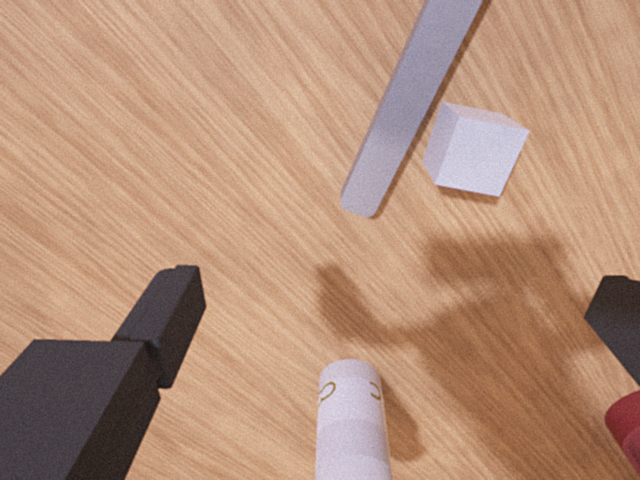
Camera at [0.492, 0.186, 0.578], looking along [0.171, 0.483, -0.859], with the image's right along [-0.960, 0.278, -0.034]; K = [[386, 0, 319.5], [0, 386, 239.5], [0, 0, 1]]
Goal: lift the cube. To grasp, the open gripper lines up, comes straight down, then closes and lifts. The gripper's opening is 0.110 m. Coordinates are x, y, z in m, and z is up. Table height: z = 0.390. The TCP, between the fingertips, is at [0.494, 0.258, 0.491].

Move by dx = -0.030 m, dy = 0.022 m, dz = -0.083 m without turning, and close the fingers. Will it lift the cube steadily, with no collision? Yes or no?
No

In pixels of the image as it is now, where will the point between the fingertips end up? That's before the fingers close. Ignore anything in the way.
[443, 206]

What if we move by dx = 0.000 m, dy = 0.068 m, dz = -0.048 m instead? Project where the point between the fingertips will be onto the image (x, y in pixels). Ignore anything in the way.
[408, 338]

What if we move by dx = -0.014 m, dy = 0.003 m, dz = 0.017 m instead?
[463, 332]
